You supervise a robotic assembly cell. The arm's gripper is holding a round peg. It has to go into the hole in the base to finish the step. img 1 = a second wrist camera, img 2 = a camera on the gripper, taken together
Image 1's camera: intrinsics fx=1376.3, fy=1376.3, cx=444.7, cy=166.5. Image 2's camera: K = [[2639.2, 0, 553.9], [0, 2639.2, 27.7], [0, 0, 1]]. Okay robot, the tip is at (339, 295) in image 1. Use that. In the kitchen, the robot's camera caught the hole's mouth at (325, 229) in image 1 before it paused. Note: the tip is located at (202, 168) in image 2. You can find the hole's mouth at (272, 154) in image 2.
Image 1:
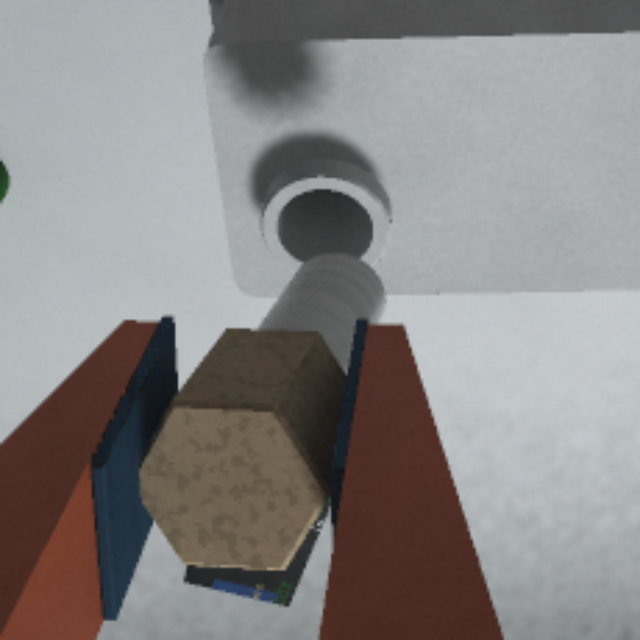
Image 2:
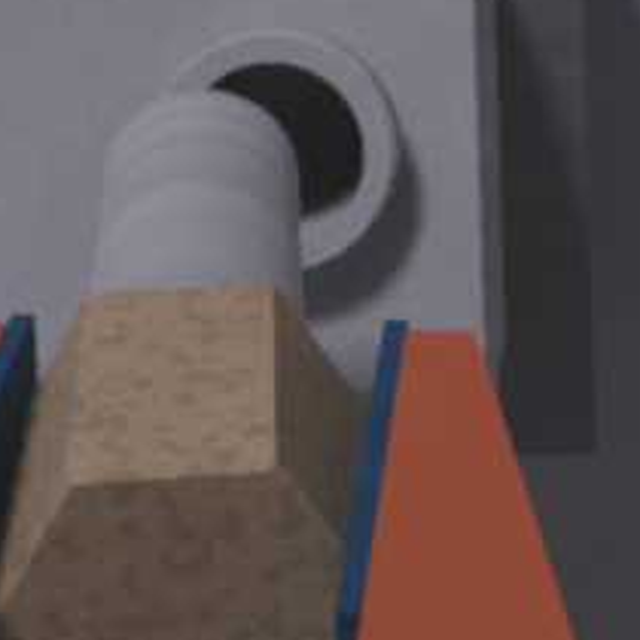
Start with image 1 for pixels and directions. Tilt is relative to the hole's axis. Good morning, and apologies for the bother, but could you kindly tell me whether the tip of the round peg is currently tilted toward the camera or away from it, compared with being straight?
Away
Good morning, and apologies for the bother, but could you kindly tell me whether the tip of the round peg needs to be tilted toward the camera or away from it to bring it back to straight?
Toward
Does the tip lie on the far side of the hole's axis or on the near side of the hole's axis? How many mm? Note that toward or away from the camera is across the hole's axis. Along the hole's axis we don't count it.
0 mm
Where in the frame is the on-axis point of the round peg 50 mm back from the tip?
(229, 485)
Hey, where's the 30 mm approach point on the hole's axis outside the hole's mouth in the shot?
(302, 378)
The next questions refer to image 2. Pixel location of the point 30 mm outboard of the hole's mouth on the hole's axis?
(212, 222)
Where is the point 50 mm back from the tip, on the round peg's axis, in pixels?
(183, 612)
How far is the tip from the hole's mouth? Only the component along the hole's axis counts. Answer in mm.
13 mm
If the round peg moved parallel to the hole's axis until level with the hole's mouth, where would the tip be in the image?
(229, 142)
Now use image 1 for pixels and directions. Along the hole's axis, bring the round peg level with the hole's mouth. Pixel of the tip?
(347, 234)
